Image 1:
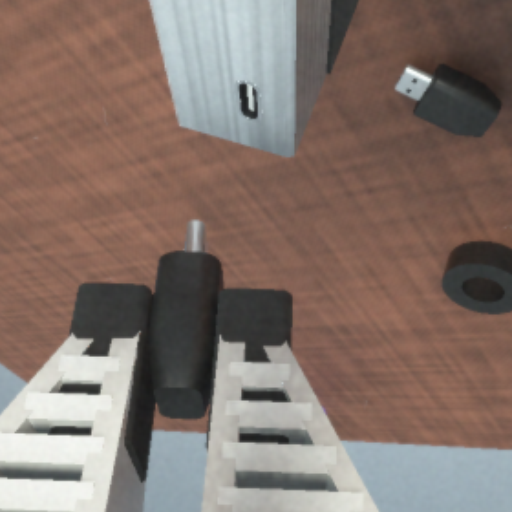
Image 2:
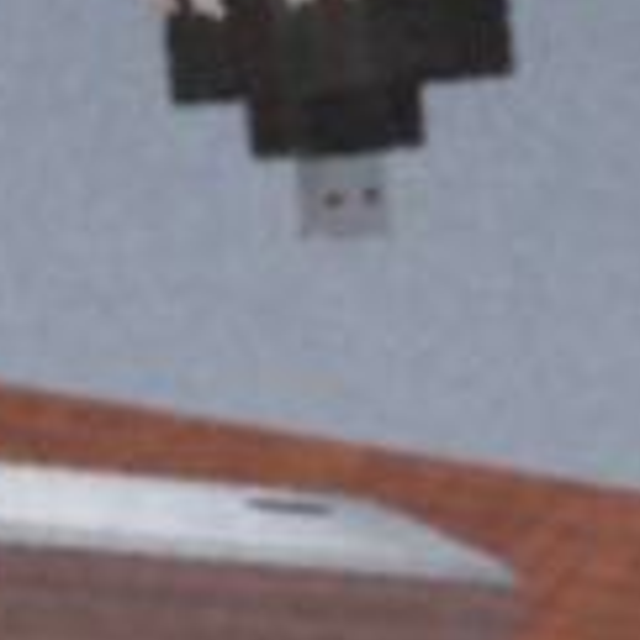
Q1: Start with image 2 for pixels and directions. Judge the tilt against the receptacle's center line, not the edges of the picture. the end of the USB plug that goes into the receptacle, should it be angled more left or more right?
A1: left
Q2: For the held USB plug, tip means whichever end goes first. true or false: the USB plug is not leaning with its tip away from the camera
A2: true
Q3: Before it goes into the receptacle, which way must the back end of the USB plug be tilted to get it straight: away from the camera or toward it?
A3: The back end must be tilted 7.3° toward the camera.
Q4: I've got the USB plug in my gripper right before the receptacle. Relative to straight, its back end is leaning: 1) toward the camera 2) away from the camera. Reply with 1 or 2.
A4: 2
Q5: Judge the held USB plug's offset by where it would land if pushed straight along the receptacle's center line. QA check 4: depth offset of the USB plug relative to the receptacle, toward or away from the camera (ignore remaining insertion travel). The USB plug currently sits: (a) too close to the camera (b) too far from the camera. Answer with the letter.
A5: b
